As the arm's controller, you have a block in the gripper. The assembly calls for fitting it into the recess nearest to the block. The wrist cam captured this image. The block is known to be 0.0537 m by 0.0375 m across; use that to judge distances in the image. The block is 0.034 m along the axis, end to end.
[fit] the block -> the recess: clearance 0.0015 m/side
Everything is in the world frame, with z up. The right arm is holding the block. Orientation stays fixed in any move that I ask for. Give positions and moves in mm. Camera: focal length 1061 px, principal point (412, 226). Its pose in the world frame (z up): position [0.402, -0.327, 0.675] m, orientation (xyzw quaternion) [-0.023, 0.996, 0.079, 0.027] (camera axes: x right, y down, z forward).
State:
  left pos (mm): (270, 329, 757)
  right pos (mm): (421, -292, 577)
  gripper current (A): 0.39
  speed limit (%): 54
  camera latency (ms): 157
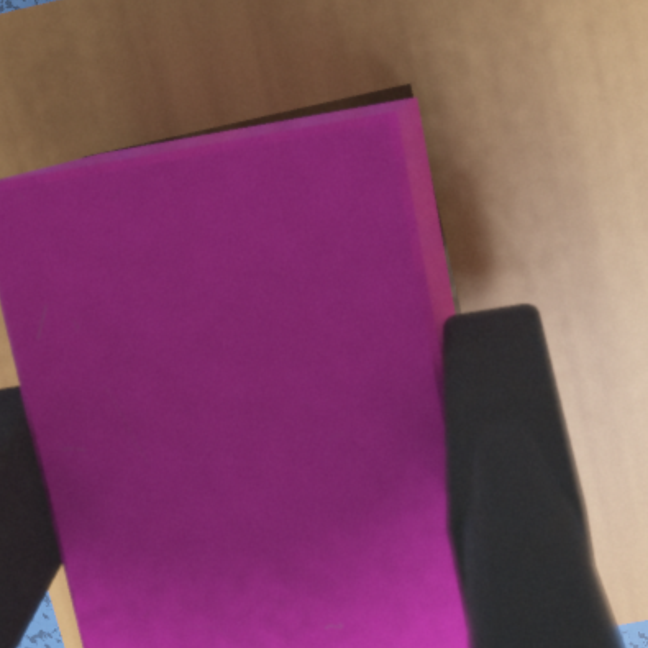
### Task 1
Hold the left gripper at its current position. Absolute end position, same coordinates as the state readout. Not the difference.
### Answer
(270, 329, 757)
